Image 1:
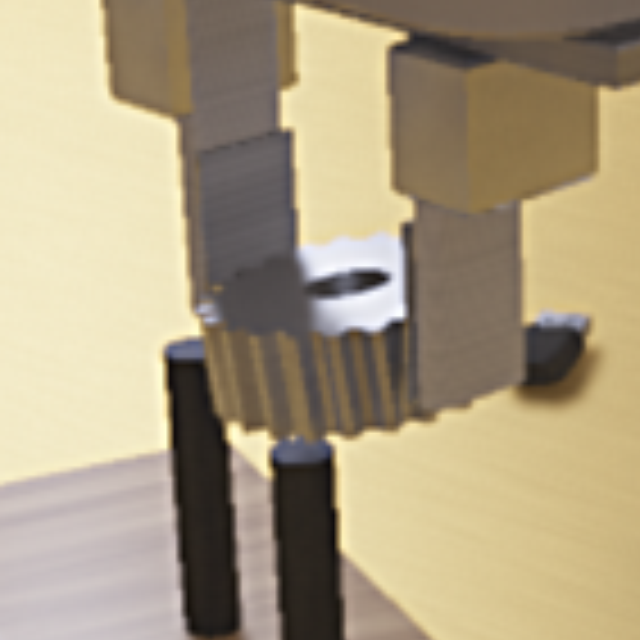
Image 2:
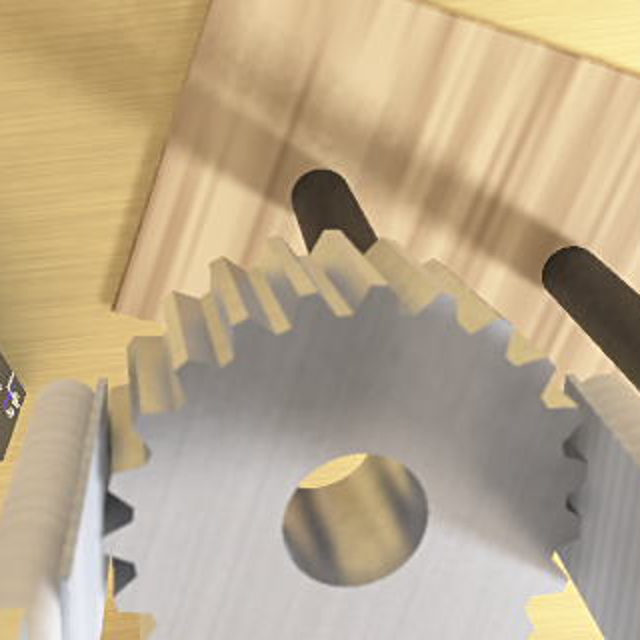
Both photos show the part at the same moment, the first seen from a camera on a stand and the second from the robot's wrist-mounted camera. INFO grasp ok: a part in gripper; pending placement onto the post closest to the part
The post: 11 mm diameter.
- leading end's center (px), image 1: (364, 383)
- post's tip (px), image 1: (302, 449)
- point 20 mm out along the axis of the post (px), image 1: (295, 333)
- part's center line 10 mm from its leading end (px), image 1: (354, 324)
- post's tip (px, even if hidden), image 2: (381, 335)
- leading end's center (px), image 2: (314, 431)
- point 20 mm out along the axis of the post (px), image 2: (420, 424)
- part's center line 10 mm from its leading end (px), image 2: (337, 481)
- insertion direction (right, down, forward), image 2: [-0.03, -0.29, 0.96]
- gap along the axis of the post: 12.6 mm
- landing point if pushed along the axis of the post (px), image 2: (301, 375)
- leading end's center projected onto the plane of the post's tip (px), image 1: (368, 456)
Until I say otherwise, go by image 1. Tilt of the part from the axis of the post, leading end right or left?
right
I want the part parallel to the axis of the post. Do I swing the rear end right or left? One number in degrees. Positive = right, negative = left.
6
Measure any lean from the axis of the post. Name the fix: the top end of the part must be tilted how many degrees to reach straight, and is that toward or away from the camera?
2 degrees toward the camera
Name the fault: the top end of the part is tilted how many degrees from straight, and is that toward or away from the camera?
2 degrees away from the camera
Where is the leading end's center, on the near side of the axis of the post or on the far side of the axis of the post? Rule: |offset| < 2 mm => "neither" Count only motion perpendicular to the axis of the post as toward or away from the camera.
near side
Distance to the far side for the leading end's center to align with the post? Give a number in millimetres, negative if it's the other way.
4.1
